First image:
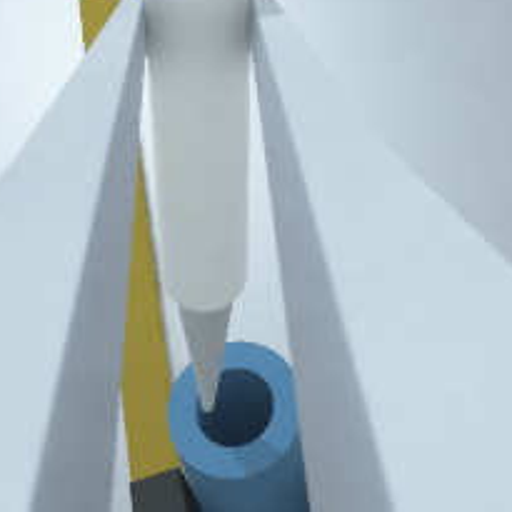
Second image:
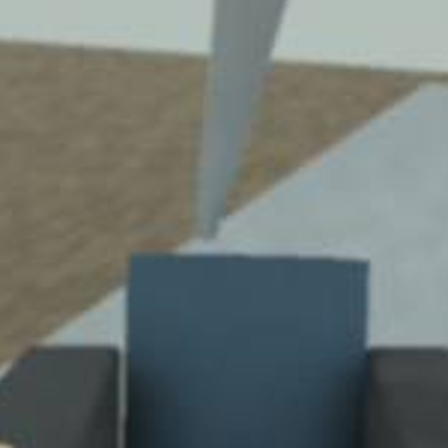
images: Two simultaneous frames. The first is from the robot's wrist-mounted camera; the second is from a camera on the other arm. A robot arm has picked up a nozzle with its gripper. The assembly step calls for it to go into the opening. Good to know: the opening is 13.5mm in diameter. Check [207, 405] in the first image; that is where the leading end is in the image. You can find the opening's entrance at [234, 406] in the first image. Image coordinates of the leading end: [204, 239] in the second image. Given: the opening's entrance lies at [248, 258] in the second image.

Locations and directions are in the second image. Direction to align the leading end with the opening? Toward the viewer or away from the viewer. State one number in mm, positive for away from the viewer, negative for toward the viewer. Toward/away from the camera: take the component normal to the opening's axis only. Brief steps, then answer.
The second image: leading end at [204, 239], opening at [248, 258]
The first image: leading end at [207, 405], opening at [234, 406]
Let g be the gap along the axis, d the offset away from the second image's camera, and s the offset to the right in the second image
s ≈ -4.2 mm
In the second image it looks 1.7 mm out along the axis: 1.0 g - 0.03 d = 1.7
In the first image it looks 1.6 mm out along the axis: 0.48 g + 0.88 d - 0.07 s = 1.6
Solving: g = 1.7 mm, d = 0.5 mm
Answer: -0.5
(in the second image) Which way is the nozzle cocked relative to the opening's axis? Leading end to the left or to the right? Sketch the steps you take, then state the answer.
Leading end at [204, 239]
10 mm back along its center line: [224, 135]
If it were straight, that would be at [207, 133]
The difference has a component of 17.4 px to the right
At about 10.51 px/mm, that's 17.4 / 10.51 = 1.7 mm
Its back end leans asin(1.7 / 10) = 10° that way, so its leading end points to the left
Answer: left
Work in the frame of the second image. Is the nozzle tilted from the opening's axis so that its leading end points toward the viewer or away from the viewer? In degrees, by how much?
away, 1°
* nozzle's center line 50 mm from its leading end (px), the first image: [203, 221]
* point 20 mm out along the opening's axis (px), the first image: [213, 343]
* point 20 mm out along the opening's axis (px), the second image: [253, 45]
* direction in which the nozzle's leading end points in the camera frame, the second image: [-0.19, 0.98, 0.10]
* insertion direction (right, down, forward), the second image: [-0.02, 1.00, 0.08]
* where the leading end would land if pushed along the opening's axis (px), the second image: [203, 257]
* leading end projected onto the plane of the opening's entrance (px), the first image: [209, 411]
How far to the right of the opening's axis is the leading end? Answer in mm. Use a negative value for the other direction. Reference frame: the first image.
-4.2
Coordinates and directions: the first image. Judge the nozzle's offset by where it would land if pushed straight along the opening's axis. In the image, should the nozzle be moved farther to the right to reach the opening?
Yes
